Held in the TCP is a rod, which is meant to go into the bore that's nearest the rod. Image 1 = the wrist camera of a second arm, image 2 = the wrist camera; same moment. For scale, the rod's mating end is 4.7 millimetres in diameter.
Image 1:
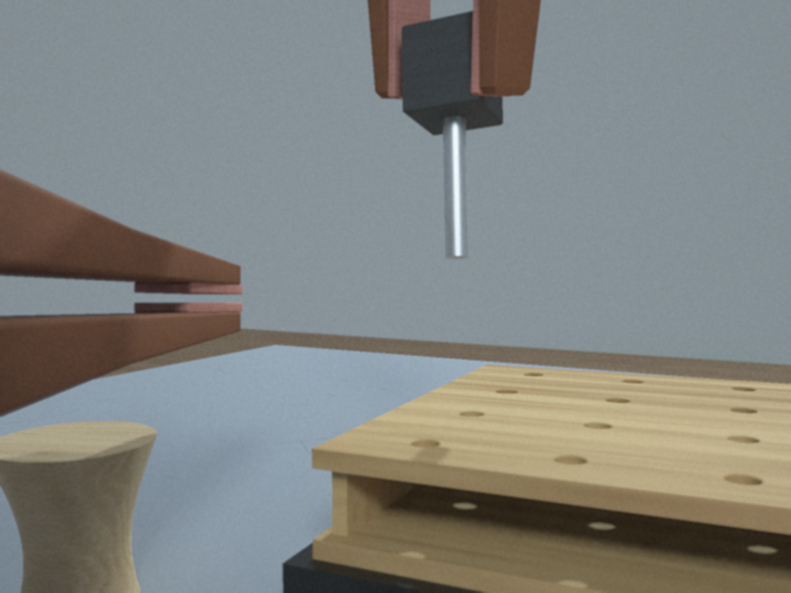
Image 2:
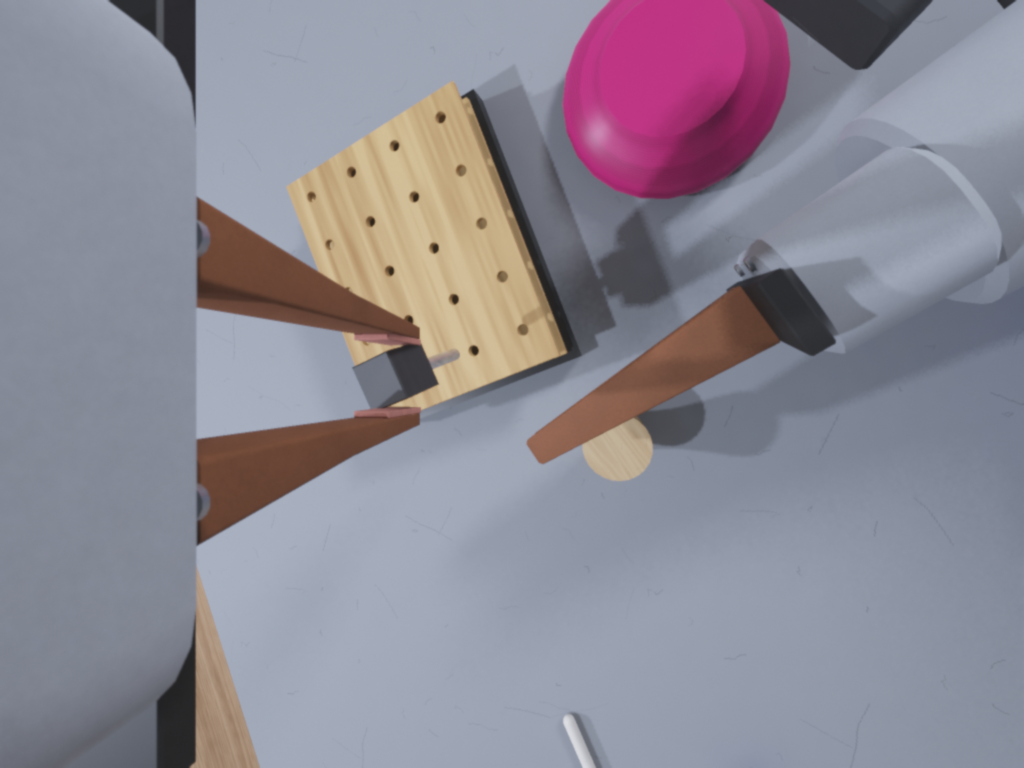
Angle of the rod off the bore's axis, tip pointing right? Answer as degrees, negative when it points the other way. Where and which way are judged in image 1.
1.4
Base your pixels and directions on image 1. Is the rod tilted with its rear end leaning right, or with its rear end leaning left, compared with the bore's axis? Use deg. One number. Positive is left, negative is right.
1.4
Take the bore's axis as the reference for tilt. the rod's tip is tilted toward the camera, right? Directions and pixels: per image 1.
yes
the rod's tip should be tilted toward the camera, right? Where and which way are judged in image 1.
no
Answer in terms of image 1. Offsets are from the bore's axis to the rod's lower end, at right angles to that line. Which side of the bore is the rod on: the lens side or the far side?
the lens side
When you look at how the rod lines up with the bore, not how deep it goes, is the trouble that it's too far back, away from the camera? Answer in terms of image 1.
No
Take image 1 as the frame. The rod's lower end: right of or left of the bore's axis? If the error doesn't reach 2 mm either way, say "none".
left
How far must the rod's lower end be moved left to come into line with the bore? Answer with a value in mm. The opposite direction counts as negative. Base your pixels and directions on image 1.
-3
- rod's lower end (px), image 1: [457, 257]
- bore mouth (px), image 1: [471, 413]
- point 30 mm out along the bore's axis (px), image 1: [472, 269]
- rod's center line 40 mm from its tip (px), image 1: [453, 65]
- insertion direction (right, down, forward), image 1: [0.00, 1.00, 0.08]
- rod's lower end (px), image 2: [454, 354]
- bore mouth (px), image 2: [473, 350]
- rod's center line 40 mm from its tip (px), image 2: [392, 377]
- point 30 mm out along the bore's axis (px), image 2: [446, 354]
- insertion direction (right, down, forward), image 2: [0.29, -0.11, 0.95]
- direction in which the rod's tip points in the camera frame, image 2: [0.40, -0.24, 0.88]
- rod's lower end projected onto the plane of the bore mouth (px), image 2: [483, 350]
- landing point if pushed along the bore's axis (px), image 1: [456, 417]
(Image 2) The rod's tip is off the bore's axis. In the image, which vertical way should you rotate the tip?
Down
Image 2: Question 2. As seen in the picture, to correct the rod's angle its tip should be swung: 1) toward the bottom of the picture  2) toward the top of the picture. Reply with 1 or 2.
1
